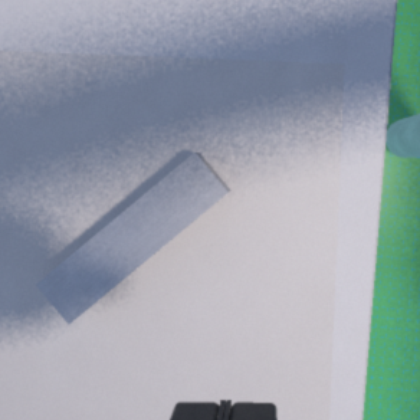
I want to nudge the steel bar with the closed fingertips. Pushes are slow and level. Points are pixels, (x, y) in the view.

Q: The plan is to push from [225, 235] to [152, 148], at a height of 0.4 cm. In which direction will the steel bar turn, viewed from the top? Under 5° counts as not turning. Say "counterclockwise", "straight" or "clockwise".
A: counterclockwise
